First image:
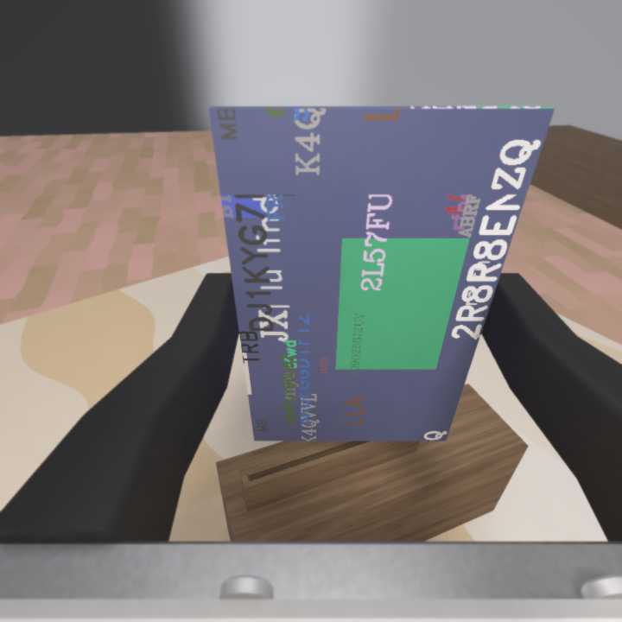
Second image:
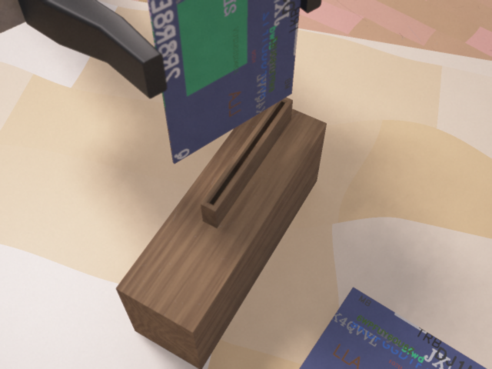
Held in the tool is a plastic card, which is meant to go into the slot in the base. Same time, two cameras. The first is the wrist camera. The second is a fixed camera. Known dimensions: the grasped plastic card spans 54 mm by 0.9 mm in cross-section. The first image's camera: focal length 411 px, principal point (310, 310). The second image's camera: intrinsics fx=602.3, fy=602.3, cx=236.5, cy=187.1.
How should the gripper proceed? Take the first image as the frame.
Turn the plastic card 21.7 deg anticlockwise, as seen from its rear end. Move the plastic card 3.6 mm to the left and 4.4 mm away from the viewer. Then push it straight in.
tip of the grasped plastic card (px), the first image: (349, 440)
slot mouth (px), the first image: (336, 447)
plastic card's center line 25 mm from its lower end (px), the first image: (355, 378)
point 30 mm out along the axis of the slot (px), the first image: (344, 377)
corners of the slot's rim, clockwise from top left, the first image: (250, 473), (409, 421), (412, 425), (252, 478)
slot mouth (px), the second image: (249, 149)
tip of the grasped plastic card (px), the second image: (234, 127)
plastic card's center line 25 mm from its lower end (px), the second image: (234, 77)
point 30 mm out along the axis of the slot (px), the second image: (249, 95)
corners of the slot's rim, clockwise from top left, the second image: (280, 100), (285, 102), (214, 203), (209, 200)
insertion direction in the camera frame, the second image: [0.02, 0.55, 0.84]
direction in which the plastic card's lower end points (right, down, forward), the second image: [0.01, 0.58, 0.82]
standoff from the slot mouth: 10.4 mm
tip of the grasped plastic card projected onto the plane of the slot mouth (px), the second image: (235, 144)
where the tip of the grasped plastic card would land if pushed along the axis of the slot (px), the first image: (347, 462)
